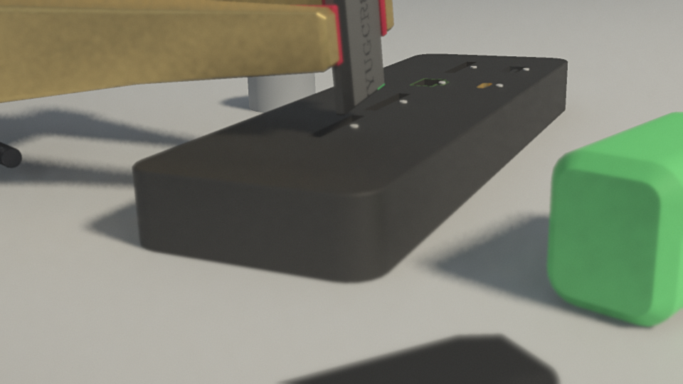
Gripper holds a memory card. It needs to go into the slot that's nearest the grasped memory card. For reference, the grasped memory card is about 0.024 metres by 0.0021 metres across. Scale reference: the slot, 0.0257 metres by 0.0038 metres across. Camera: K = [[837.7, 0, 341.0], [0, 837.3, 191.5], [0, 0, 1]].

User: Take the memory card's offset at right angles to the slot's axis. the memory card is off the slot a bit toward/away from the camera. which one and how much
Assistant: toward, 2.9 mm

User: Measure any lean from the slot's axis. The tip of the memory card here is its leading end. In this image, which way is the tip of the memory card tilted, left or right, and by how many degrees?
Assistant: Right, 4 degrees

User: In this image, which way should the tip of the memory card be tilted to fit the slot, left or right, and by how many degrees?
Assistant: Left, 4 degrees

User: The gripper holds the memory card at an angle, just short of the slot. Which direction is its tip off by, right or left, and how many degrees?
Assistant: Right, 4 degrees

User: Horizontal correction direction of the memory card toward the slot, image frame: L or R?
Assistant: L

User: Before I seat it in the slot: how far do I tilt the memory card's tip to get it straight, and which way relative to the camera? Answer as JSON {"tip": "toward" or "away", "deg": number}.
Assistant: {"tip": "toward", "deg": 7}
